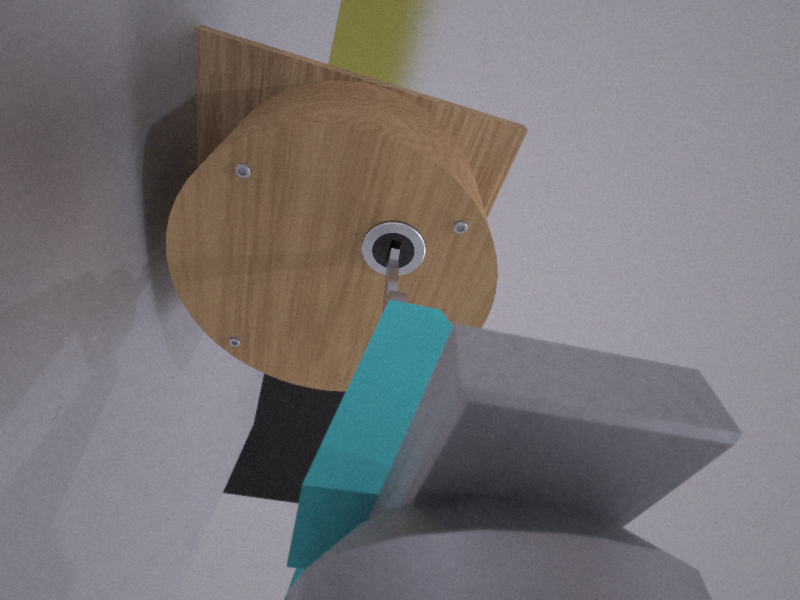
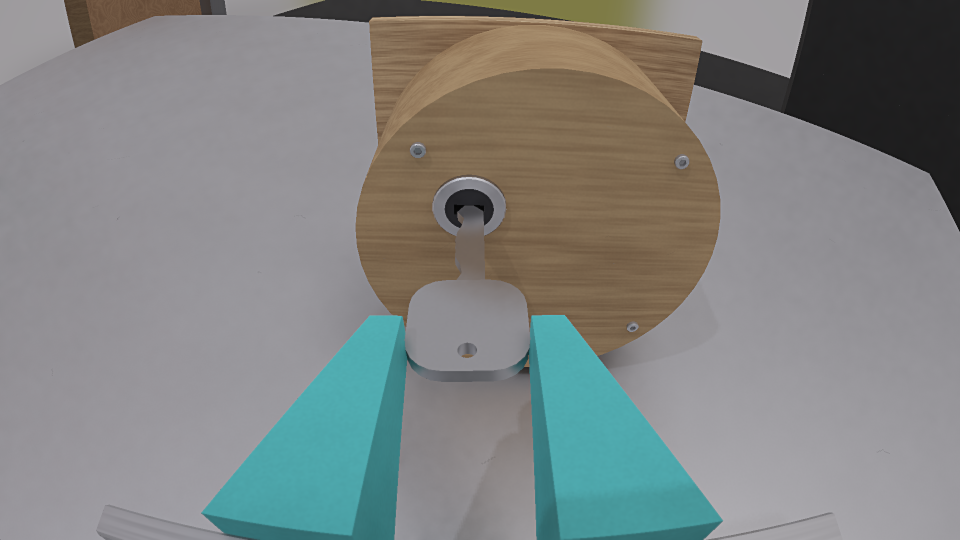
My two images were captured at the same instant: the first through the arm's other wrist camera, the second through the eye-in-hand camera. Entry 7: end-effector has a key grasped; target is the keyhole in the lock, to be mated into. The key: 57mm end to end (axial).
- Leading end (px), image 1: (393, 251)
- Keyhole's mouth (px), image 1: (393, 251)
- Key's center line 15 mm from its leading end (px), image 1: (391, 279)
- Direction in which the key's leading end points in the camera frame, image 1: [0.03, -0.64, 0.76]
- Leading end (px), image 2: (469, 209)
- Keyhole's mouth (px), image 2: (469, 209)
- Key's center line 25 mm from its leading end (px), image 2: (468, 268)
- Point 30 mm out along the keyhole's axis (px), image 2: (466, 280)
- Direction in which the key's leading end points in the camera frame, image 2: [0.00, -0.65, 0.76]
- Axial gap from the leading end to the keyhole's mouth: 0.2 mm
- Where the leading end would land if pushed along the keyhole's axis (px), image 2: (469, 209)
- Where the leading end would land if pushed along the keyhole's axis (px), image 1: (393, 251)
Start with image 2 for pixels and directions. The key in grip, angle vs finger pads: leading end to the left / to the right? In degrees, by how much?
Left, 1°
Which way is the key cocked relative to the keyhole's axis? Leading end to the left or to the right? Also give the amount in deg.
Left, 1°
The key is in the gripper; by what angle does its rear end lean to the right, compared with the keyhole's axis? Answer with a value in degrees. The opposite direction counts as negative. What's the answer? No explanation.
1
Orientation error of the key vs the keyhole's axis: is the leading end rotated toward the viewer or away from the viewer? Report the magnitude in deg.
Toward, 1°
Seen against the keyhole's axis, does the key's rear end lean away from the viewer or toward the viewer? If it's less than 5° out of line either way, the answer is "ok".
ok
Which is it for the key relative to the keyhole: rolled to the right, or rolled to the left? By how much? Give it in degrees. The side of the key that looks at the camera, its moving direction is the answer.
Left, 2°
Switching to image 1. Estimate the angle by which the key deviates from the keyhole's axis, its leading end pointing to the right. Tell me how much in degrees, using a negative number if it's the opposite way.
1
